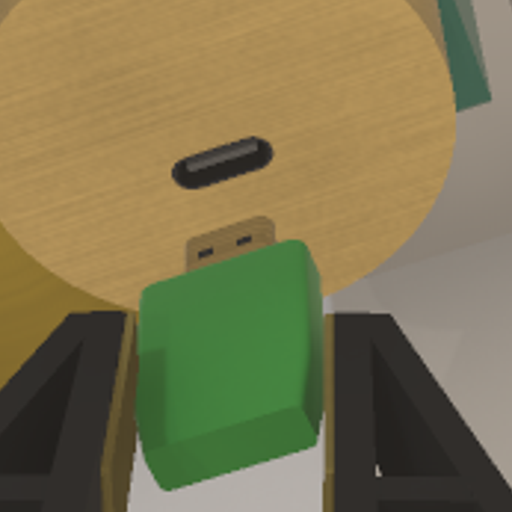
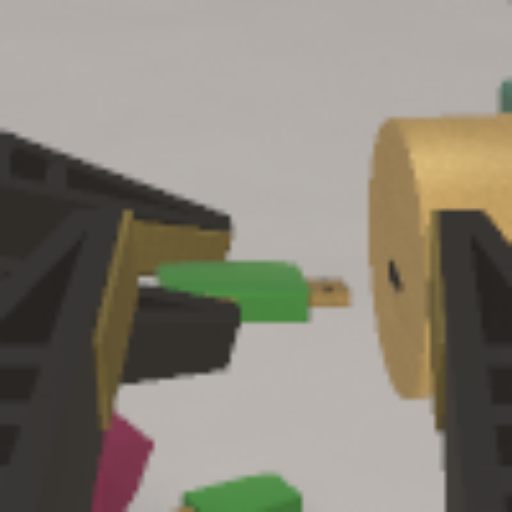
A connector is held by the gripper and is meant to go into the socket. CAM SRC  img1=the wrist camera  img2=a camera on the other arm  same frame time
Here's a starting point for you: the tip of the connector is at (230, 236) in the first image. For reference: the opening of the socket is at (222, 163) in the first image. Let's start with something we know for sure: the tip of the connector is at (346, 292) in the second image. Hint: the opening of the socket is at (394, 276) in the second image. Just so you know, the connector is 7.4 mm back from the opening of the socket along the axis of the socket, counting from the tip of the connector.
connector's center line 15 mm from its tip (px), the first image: (230, 339)
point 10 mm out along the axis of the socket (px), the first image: (224, 233)
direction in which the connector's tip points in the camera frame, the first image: [-0.05, -0.59, 0.81]
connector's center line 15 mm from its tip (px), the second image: (250, 291)
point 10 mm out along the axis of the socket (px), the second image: (330, 279)
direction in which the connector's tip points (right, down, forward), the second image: [0.97, 0.02, 0.22]
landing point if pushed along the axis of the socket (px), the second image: (393, 290)
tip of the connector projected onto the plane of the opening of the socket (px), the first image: (228, 184)
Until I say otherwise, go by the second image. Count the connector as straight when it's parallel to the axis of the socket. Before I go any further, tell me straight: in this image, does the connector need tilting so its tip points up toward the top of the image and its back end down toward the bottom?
Yes
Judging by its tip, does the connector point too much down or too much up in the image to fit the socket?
down
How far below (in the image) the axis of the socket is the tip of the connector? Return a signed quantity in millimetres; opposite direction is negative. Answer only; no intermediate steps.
2.2
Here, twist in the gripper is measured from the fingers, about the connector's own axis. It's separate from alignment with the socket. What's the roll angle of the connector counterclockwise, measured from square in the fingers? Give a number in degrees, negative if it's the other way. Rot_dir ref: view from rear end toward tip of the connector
20.2
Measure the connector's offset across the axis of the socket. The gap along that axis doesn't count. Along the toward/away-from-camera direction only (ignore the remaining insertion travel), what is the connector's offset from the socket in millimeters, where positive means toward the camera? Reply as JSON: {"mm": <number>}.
{"mm": -1.2}
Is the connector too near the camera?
No
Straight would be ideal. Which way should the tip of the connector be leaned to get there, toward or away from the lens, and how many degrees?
Toward the lens, 2.1°
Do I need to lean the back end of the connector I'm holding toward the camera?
No.
